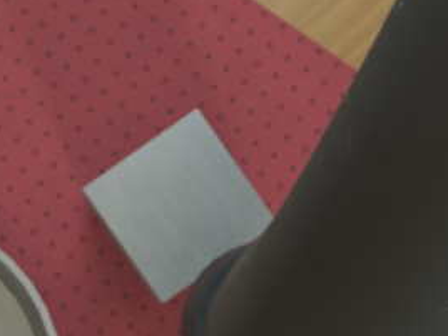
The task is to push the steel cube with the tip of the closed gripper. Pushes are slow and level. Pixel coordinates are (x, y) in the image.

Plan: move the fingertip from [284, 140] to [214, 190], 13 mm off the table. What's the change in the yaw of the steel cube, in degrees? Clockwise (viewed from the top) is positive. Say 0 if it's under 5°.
0
